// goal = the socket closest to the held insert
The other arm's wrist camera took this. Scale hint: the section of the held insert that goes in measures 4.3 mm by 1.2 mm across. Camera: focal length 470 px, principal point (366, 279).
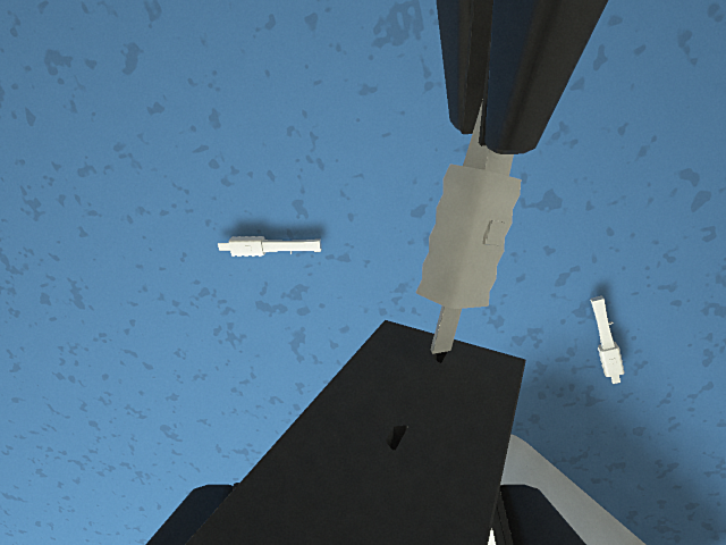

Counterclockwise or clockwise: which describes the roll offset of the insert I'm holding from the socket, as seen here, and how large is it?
Clockwise, 27.0°.

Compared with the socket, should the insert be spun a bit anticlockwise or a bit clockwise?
anticlockwise

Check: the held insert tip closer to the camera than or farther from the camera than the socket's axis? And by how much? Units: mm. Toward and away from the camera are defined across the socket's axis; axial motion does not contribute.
Closer, 1.9 mm

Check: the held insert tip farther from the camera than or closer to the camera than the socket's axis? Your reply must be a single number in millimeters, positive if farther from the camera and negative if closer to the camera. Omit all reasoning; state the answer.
-1.9

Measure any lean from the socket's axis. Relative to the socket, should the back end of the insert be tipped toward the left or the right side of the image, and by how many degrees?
Toward the left side, 4.2 degrees

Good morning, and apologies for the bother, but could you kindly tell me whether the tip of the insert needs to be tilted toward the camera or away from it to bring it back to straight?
Away
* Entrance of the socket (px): (440, 354)
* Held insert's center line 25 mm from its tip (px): (483, 180)
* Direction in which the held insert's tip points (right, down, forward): [-0.20, 0.95, 0.23]
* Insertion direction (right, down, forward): [-0.09, 0.92, 0.39]
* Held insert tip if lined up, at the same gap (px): (442, 344)
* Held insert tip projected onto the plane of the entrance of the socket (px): (437, 360)
